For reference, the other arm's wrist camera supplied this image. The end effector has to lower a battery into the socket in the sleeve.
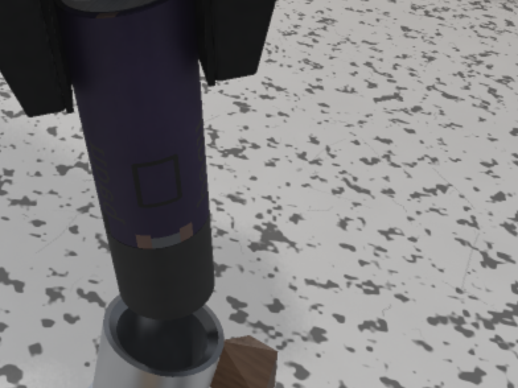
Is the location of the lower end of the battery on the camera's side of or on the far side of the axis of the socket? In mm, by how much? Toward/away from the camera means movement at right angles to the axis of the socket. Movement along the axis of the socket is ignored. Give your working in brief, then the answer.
Tip at [166, 283], socket at [163, 327]
Gap along the axis ≈ 13.9 mm
Pushed straight in, it lands at [156, 325]
Its miss has a component of 0.6 px away from the camera
Scale that way ≈ 3.13 px/mm
Offset = 0.6 / 3.13 = 0.2 mm
Final answer: far side, 0.2 mm
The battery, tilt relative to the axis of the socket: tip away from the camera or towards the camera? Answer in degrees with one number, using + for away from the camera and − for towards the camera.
9
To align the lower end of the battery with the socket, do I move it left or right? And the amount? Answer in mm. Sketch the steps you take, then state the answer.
Tip at [166, 283], socket at [163, 327]
Gap along the axis ≈ 13.9 mm
Pushed straight in, it lands at [156, 325]
Its miss has a component of 7.8 px left
Scale that way ≈ 4.36 px/mm
Offset = 7.8 / 4.36 = 1.8 mm
Final answer: right, 1.8 mm
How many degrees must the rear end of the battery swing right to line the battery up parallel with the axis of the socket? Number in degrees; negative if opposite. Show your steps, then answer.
Tip at [166, 283]
50 mm back along its center line: [137, 92]
If it were straight, that would be at [215, 76]
The difference has a component of 70.0 px left
At about 5.89 px/mm, that's 70.0 / 5.89 = 11.9 mm
Its rear end leans asin(11.9 / 50) = 14° that way, so its tip points right
Final answer: 14
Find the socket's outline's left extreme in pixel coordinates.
[118, 316]
